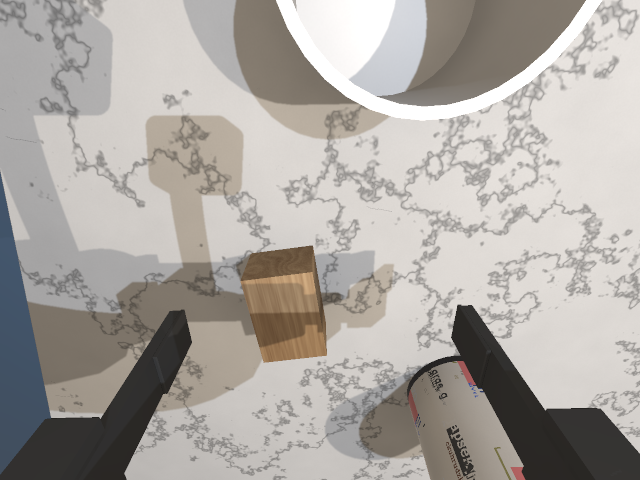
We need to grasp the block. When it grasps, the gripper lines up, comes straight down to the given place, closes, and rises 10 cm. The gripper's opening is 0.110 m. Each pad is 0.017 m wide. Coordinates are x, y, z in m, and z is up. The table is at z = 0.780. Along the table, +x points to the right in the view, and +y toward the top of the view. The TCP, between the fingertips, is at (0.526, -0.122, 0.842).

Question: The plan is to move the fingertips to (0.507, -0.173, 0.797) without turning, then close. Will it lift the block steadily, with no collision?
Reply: Yes.

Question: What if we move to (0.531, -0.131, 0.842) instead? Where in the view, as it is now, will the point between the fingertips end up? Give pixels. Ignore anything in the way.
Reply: (334, 340)

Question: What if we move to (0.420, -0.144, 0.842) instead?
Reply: (81, 365)
